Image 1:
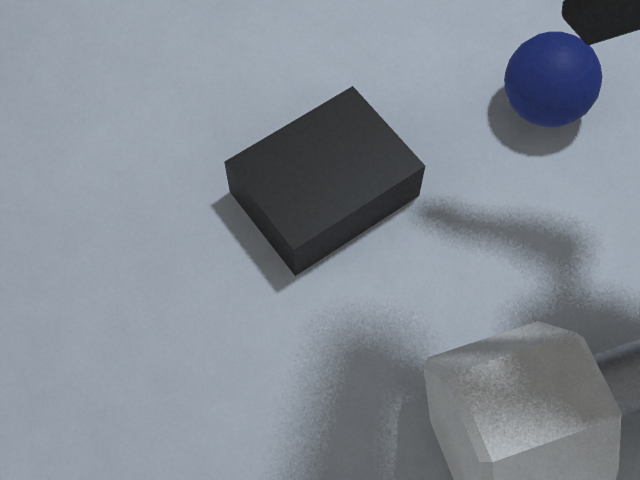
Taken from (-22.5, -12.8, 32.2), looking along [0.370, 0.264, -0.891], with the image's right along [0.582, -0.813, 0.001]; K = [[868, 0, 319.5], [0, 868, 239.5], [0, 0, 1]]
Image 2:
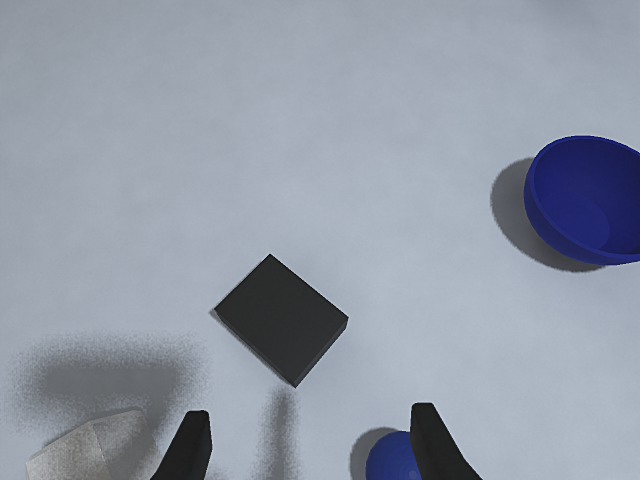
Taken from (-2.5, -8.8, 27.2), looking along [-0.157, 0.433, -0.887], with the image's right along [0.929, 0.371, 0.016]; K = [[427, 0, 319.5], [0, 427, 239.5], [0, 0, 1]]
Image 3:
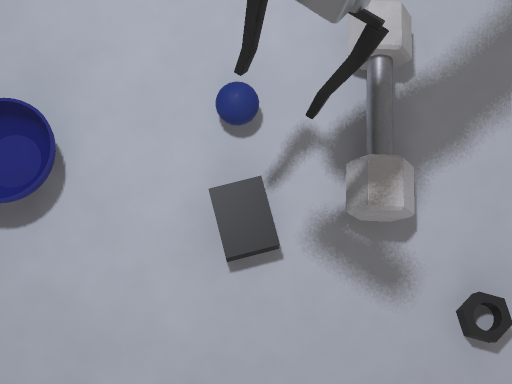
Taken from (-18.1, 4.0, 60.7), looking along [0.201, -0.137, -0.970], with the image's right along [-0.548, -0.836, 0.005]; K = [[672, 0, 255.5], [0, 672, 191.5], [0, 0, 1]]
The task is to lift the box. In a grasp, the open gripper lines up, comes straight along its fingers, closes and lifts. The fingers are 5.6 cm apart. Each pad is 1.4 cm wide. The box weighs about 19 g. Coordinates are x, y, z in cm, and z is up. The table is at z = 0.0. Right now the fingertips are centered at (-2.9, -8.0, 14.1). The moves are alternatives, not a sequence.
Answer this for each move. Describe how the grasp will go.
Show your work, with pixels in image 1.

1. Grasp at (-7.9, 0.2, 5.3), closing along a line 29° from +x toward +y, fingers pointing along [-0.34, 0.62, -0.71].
Open fingertips: (252, 166) and (274, 45)
Their height above the table: 5.3 cm
Way in: clear.
Between the pads: nothing. They close 3.4 cm to the side of it.
Answer: The fingers miss it, and close on air.

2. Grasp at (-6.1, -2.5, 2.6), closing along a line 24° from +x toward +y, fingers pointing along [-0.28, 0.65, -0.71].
Open fingertips: (333, 204) and (359, 90)
Their height above the table: 2.6 cm
Way in: a finger hits the box at (350, 213).
Answer: A finger hits the box on the way in.

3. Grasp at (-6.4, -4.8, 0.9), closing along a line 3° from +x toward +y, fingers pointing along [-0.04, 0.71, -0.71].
Open fingertips: (353, 252) and (421, 152)
Their height above the table: 0.9 cm
Way in: clear.
The fingers overlap it by 1.6 cm from their tips.
They meet a corner or a slope.
That's too steep for friction to hold.
Answer: It slips out as the fingers close.

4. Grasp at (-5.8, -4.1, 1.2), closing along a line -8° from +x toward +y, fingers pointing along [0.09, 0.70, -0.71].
Open fingertips: (337, 221) and (426, 137)
Their height above the table: 1.2 cm
Way in: a finger hits the box at (347, 214).
Answer: A finger hits the box on the way in.

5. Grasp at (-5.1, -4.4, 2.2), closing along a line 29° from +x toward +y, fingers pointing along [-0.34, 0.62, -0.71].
Open fingertips: (395, 218) and (405, 102)
Their height above the table: 2.2 cm
Way in: clear.
The fingers overlap it by 0.8 cm from their tips.
They meet a corner or a slope.
That's too steep for friction to hold.
Answer: It slips out of the fingers as they lift.

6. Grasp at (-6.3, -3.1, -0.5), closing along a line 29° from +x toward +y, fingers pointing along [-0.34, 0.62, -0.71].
Open fingertips: (347, 252) and (360, 140)
Their height above the table: -0.5 cm
Way in: a finger hits the table at (382, 254).
Answer: A finger hits the table on the way in.

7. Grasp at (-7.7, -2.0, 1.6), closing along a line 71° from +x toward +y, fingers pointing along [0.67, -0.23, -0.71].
Open fingertips: (276, 135) and (355, 231)
Their height above the table: 1.6 cm
Way in: clear.
The fingers overlap it by 1.9 cm from their tips.
Width at the pads: 4.8 cm
Once gripped, the pads press on it head-on.
Weight: about 19 g
Center of mass: (324, 179)
The pads can hold that.
Answer: It's held firmly, and lifts cleanly.

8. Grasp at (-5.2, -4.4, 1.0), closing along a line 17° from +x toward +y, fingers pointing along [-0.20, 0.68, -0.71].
Open fingertips: (376, 229) and (415, 121)
Their height above the table: 1.0 cm
Way in: clear.
The fingers overlap it by 1.7 cm from their tips.
They meet a corner or a slope.
That's too steep for friction to hold.
Answer: It slips out as the fingers close.
